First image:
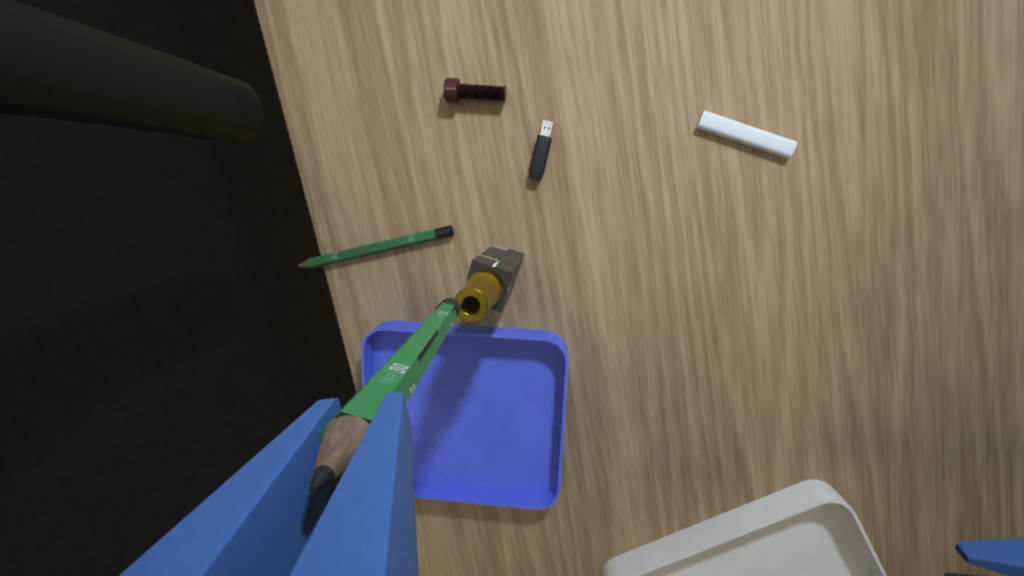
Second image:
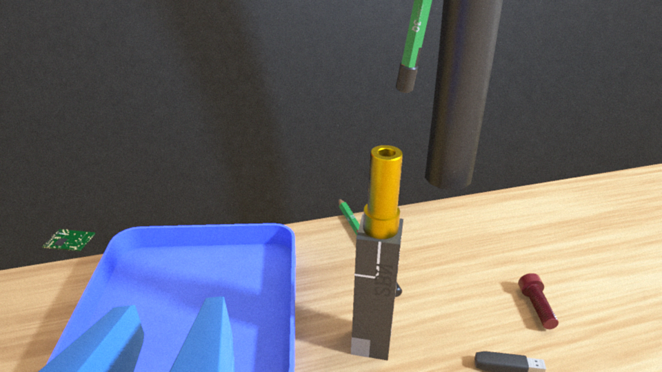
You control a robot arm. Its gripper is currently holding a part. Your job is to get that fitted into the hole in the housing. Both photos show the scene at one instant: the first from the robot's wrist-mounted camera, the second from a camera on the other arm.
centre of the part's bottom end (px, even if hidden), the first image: (450, 308)
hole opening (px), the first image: (470, 305)
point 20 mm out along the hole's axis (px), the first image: (462, 314)
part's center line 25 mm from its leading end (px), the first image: (443, 317)
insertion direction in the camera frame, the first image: [0.10, -0.19, 0.98]
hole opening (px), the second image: (386, 152)
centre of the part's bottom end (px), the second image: (403, 89)
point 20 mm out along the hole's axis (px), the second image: (389, 120)
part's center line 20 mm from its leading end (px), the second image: (411, 54)
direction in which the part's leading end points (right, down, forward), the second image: [-0.10, 0.78, 0.62]
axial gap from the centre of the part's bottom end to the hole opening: 37.2 mm
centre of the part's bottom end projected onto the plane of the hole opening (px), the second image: (398, 150)
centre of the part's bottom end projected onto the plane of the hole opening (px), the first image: (466, 291)

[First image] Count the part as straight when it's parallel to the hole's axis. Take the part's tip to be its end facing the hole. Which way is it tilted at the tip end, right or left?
left

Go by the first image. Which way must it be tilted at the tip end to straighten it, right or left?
right

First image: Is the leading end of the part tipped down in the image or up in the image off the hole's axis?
down

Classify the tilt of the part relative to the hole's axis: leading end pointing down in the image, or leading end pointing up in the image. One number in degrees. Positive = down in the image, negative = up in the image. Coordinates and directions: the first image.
5

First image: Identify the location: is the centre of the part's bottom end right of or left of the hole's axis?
left

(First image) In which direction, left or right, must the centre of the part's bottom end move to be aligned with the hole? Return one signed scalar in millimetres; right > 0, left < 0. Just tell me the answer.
2.0

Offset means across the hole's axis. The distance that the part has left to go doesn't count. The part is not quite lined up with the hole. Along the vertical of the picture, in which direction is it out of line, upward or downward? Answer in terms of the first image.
Upward

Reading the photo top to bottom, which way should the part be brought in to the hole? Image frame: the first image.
Toward the bottom

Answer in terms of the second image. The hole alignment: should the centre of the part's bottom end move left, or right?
left

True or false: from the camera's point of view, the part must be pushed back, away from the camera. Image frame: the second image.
False

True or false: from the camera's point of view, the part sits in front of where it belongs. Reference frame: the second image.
False
